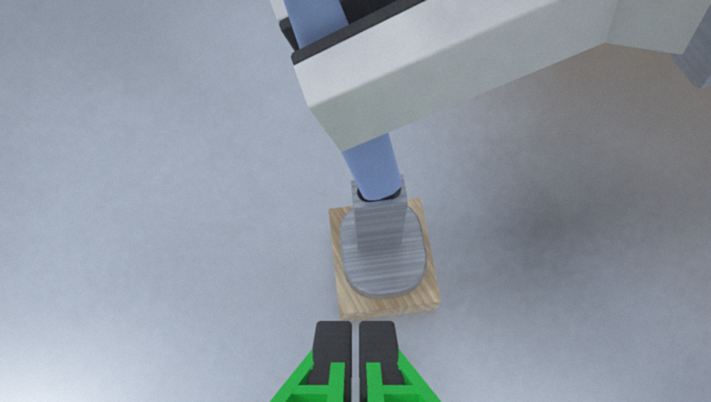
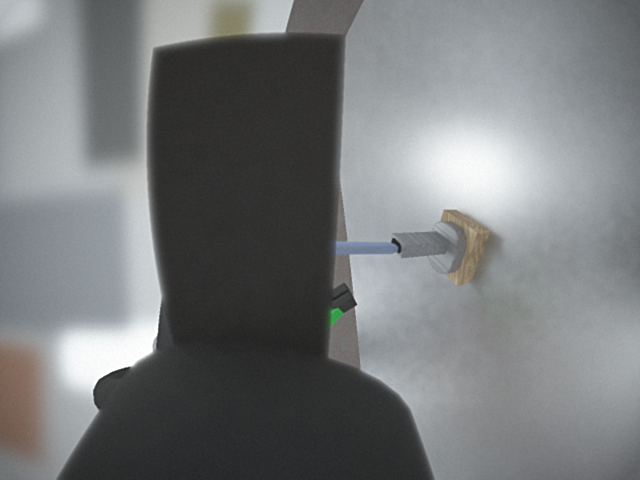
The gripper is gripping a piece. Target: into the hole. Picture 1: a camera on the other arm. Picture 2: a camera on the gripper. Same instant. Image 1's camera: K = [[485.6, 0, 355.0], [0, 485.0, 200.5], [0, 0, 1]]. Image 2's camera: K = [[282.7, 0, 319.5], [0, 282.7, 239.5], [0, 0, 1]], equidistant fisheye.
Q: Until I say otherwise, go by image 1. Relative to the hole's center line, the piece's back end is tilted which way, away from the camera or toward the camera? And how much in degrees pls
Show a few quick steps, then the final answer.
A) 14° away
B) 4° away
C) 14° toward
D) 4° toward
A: Leading end at (383, 192)
50 mm back along its center line: (346, 95)
If it were straight, that would be at (388, 81)
The difference has a component of 13.0 px toward the camera
At about 4.15 px/mm, that's 13.0 / 4.15 = 3.1 mm
Its back end leans asin(3.1 / 50) = 4° that way, so its leading end points away from the camera
Final answer: D
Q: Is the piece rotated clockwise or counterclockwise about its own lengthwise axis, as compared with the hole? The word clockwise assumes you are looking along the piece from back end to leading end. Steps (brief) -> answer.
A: Across its leading end, its midline runs from (372, 196) to (395, 187)
Matched to the hole, that would run from (371, 194) to (395, 189)
So it's rolled about 12° counterclockwise
Final answer: Counterclockwise
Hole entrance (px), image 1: (379, 190)
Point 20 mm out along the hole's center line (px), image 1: (380, 156)
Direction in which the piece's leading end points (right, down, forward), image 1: [0.20, 0.36, 0.91]
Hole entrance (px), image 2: (396, 245)
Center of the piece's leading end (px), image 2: (395, 247)
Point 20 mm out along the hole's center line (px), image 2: (367, 247)
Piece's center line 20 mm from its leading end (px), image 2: (365, 247)
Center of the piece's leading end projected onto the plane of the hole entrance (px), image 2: (396, 247)
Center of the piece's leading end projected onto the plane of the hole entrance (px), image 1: (383, 193)
